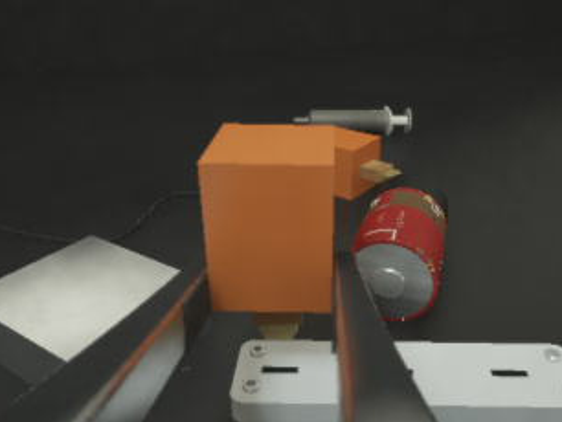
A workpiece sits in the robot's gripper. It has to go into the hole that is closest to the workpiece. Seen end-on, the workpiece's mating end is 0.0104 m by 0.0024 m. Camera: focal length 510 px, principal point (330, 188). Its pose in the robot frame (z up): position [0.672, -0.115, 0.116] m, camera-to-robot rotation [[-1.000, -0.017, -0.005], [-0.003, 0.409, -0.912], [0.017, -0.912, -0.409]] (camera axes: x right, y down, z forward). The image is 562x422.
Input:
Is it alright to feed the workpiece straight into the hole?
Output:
Yes. It's lined up and straight, so push it straight in.

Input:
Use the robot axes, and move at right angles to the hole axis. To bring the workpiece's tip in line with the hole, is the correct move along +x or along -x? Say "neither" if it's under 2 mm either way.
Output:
neither

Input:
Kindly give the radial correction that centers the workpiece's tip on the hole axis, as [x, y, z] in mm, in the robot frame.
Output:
[0.0, 0.0, 0.0]

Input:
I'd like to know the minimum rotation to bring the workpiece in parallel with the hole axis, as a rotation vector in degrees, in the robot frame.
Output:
[0, 0, 0]
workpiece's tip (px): (279, 337)
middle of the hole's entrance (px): (280, 369)
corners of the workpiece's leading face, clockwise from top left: (266, 335), (292, 335), (291, 339), (265, 339)
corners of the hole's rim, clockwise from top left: (262, 366), (298, 366), (298, 373), (260, 373)
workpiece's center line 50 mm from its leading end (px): (273, 172)
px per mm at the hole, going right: 3.5
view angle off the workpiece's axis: 50°
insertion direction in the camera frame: [-0.02, 0.91, 0.41]
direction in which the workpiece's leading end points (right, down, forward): [-0.02, 0.91, 0.41]
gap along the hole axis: 11.9 mm
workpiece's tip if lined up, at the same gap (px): (279, 337)
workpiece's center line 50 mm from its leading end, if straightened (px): (273, 172)
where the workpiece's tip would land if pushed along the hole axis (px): (280, 369)
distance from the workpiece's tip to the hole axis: 0.0 mm
